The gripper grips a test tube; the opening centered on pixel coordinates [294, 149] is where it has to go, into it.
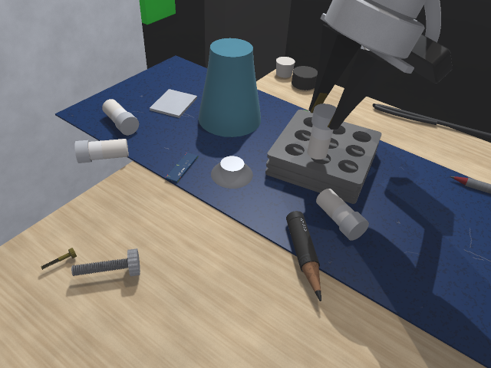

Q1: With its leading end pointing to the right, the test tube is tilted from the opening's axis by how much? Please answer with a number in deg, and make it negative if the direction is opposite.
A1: -1
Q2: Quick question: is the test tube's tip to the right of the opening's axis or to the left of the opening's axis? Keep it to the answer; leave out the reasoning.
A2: right
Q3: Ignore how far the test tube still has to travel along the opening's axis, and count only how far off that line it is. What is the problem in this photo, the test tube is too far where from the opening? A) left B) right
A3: B
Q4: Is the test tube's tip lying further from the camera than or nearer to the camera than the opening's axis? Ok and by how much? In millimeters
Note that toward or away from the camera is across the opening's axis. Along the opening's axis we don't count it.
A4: 17.1 mm nearer
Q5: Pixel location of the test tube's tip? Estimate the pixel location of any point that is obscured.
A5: x=316, y=153
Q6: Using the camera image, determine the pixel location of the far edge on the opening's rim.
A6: x=295, y=143
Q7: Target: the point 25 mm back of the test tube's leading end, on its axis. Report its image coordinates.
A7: x=321, y=135
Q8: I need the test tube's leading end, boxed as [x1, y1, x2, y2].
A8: [308, 148, 325, 159]
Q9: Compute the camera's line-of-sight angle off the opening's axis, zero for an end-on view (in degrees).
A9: 53
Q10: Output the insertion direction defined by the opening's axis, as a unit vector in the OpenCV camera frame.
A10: [-0.05, 0.74, 0.67]
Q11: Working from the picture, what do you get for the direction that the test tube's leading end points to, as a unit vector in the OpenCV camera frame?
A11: [-0.06, 0.71, 0.70]
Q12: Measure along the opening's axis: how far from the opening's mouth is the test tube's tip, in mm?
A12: 12.1 mm
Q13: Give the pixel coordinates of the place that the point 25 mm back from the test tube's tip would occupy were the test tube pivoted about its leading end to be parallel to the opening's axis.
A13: x=320, y=135
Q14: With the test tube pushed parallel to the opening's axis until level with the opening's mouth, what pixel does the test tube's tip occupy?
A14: x=315, y=162
